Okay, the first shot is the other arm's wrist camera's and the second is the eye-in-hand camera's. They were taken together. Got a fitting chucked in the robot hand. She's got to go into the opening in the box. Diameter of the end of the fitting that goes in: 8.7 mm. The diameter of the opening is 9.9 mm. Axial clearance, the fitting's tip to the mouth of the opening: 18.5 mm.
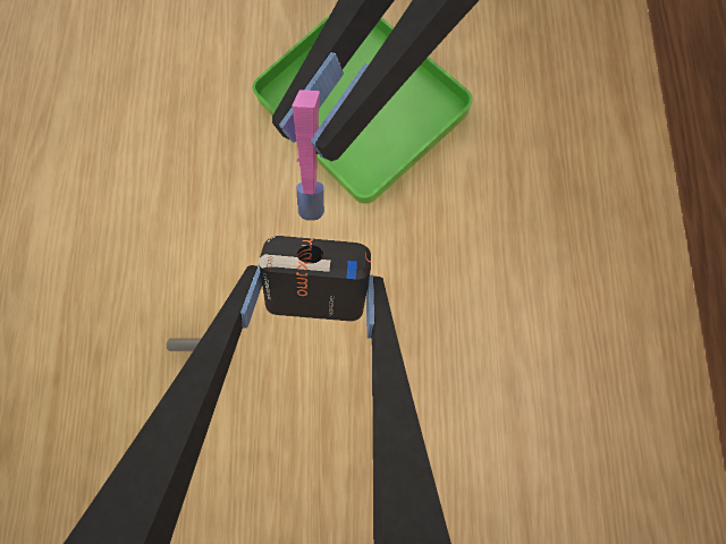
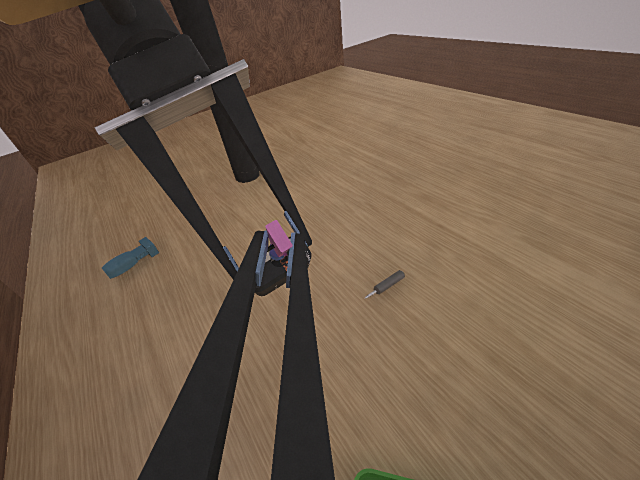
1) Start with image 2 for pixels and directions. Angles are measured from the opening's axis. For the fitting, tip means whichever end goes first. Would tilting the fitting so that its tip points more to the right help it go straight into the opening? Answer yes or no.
yes

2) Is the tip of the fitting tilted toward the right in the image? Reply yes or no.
no

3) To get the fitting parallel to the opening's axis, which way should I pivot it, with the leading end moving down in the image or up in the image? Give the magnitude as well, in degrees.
down, 2°

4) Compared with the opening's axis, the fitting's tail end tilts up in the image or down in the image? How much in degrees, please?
down, 2°

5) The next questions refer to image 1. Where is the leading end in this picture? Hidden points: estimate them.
[311, 213]

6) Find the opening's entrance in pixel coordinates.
[310, 254]

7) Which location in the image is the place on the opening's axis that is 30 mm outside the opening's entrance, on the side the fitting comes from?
[310, 185]

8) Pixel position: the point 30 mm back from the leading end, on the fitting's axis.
[307, 123]

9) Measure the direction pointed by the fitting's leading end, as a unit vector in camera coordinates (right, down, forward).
[-0.04, 0.73, 0.68]

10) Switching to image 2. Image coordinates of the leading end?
[277, 252]

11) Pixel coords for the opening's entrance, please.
[278, 258]

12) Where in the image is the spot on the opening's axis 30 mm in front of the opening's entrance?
[276, 246]

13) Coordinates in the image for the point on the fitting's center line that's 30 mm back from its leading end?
[278, 239]

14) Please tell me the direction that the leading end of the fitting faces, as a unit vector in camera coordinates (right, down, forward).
[-0.12, 0.24, 0.96]

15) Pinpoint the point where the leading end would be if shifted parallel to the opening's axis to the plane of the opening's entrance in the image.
[278, 259]

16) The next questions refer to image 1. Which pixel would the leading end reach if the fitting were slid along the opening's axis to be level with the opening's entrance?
[311, 253]

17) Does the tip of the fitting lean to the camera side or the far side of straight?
It leans to the camera side, by 4°.

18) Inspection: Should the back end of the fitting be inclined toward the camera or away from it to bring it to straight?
The back end should be inclined 4° toward the camera.

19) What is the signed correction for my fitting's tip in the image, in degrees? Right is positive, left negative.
-2°

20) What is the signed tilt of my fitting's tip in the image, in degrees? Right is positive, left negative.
2°
